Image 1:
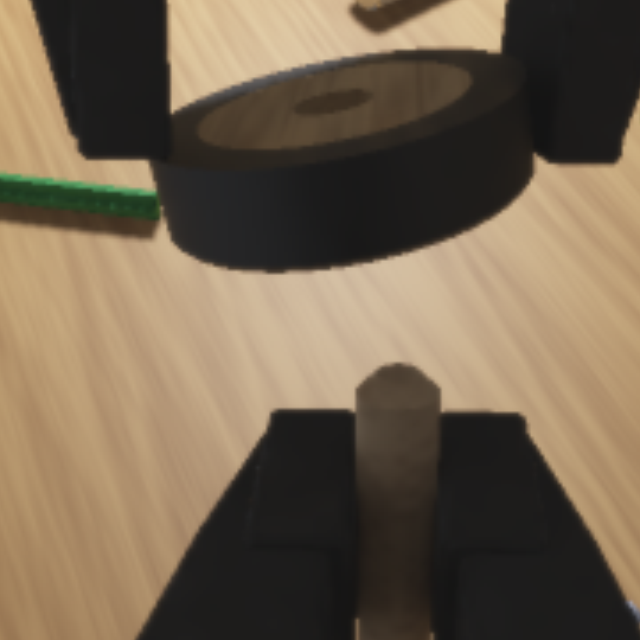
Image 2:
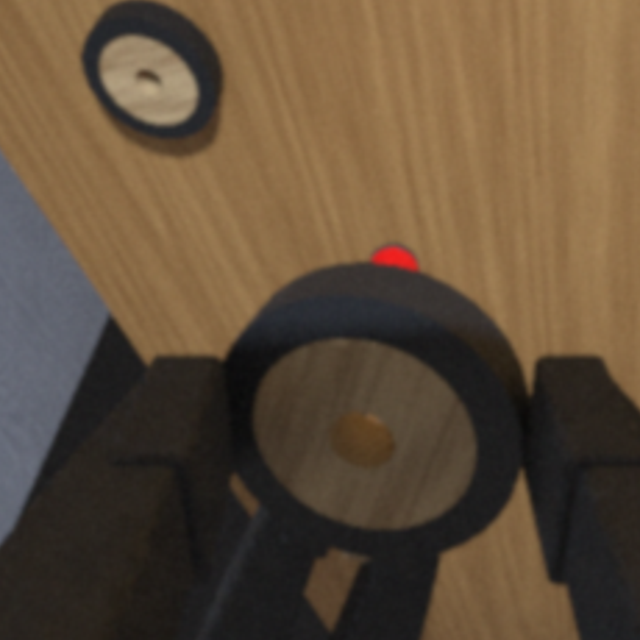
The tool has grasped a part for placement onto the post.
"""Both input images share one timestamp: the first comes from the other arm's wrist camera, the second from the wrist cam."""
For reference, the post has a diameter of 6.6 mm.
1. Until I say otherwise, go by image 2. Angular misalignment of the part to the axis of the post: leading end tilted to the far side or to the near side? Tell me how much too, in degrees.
Near side, 1.8°

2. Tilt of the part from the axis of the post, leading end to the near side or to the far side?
Near side

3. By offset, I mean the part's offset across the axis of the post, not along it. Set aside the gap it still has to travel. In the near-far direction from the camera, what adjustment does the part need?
Move it farther from the camera.

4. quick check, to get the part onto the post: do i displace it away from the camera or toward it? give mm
away from the camera, 30 mm

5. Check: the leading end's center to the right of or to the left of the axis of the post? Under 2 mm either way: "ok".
ok

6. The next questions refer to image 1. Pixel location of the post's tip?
(398, 372)

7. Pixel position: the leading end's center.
(351, 199)

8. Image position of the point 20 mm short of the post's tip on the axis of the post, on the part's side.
(403, 95)

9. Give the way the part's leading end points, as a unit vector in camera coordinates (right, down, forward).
[0.17, 0.81, 0.57]

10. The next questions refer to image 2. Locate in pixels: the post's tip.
(359, 552)

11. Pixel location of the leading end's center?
(381, 397)

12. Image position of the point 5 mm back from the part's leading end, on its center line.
(371, 420)

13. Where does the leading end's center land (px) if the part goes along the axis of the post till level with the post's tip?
(384, 376)

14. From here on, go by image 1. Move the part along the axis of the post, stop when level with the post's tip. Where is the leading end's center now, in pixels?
(351, 248)

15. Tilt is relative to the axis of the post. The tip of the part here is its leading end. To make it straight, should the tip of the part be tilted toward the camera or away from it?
The tip should be tilted 3.4° toward the camera.

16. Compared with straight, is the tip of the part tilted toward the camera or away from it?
The tip is tilted 3.4° away from the camera.
